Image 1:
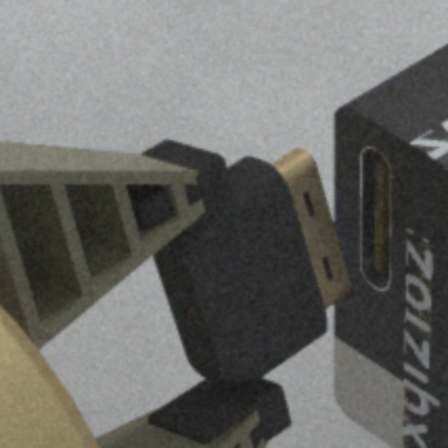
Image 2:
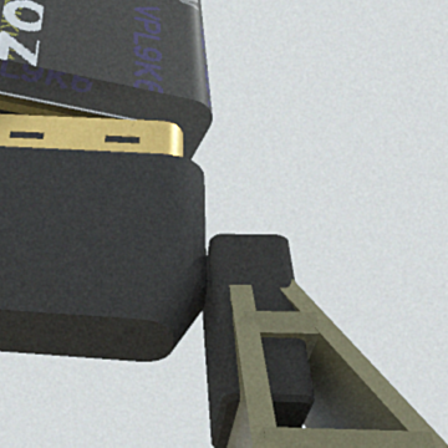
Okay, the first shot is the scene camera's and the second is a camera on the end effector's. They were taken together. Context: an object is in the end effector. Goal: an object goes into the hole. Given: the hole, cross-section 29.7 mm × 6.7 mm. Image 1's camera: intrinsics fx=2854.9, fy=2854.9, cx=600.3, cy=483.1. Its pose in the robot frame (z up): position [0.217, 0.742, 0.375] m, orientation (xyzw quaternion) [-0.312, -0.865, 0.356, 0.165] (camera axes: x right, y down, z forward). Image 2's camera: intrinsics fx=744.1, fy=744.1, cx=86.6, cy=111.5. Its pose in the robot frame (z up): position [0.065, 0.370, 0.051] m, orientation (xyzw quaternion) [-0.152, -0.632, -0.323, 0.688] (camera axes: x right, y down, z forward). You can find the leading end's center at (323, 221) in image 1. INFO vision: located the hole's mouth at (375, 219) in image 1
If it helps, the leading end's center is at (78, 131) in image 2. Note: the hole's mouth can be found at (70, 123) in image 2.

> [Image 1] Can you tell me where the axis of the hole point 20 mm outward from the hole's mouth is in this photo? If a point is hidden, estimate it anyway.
(291, 272)

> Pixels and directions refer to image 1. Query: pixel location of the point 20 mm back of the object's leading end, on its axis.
(236, 278)

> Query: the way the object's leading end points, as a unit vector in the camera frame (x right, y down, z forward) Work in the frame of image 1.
[0.67, -0.53, 0.52]

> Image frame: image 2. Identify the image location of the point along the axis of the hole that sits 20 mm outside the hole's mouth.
(62, 234)

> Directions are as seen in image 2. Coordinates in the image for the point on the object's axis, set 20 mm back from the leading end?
(61, 250)

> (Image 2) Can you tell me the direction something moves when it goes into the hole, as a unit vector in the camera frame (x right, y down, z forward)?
[0.04, -0.73, 0.68]

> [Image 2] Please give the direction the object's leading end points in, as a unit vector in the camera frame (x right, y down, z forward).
[0.10, -0.70, 0.71]

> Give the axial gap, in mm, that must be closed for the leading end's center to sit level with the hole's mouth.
7 mm

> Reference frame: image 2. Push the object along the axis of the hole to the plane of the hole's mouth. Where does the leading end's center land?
(80, 97)

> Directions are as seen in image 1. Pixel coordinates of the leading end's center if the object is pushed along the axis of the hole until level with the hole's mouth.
(351, 204)

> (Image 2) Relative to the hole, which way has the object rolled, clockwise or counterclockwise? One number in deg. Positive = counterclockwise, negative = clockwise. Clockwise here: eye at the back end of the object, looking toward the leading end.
17

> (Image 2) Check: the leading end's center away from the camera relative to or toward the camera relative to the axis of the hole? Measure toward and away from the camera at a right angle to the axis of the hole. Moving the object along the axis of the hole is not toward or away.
toward

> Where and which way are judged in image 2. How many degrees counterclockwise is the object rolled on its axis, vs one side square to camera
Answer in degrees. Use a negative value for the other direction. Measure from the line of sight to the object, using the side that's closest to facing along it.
8

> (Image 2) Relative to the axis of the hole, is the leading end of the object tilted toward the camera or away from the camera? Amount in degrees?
2 degrees away

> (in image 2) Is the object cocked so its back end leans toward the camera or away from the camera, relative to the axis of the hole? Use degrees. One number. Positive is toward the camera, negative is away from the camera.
2

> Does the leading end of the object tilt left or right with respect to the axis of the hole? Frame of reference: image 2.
right
